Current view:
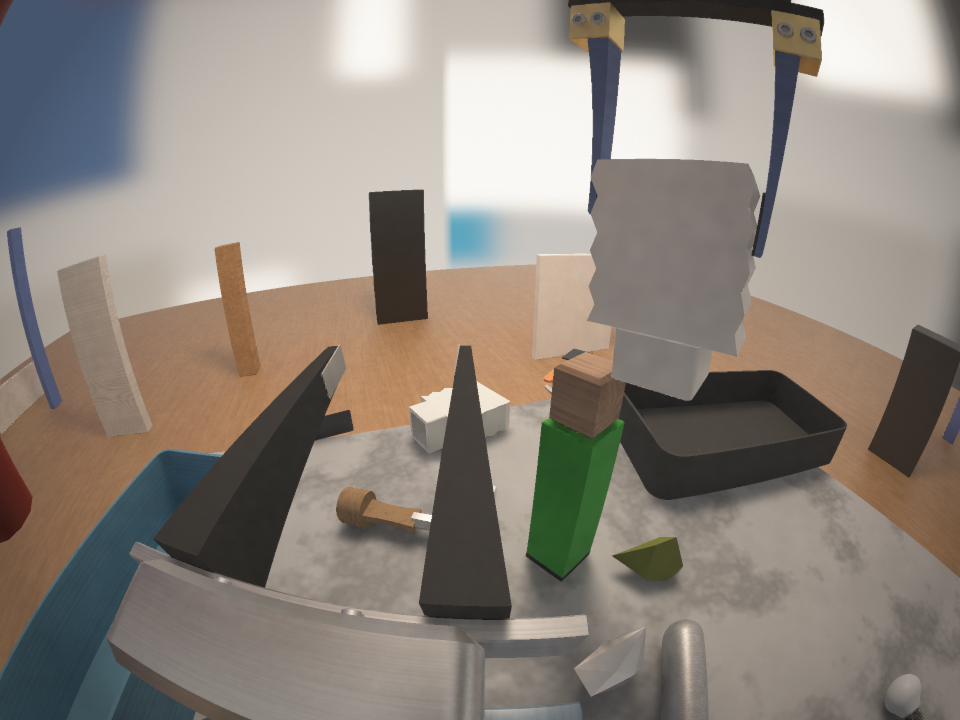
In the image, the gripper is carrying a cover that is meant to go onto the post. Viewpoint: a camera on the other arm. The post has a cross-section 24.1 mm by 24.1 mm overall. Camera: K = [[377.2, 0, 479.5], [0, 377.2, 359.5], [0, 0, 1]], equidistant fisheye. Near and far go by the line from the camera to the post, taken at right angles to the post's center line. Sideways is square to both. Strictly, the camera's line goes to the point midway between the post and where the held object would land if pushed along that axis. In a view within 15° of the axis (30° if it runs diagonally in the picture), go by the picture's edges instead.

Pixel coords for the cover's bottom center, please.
[662, 375]
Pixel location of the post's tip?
[592, 364]
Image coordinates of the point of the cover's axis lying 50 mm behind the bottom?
[677, 247]
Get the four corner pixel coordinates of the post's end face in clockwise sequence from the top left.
[560, 363], [585, 351], [622, 364], [600, 378]
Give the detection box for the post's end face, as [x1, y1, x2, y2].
[560, 351, 622, 378]
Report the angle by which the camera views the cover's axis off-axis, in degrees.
68°
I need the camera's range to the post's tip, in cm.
16.7 cm
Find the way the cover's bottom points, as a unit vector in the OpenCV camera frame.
[0.02, 0.93, 0.36]
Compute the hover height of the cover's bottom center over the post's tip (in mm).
5 mm
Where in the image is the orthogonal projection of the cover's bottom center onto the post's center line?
[593, 353]
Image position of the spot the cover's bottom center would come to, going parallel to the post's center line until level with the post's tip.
[659, 387]
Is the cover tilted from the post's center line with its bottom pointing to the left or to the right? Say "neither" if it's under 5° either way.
neither
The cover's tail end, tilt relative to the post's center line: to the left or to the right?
Left
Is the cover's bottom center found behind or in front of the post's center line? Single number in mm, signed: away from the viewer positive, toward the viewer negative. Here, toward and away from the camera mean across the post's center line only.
-11
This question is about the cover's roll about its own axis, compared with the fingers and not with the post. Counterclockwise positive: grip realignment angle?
+4°
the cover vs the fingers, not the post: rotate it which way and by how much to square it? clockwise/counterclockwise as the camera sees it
counterclockwise, 4°
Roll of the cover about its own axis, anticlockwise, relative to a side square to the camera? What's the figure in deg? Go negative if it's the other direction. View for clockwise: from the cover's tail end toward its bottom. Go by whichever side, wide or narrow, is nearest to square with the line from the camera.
-15
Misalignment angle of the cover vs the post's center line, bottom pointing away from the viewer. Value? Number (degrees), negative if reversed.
-2
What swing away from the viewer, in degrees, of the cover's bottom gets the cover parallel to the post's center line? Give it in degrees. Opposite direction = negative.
+2
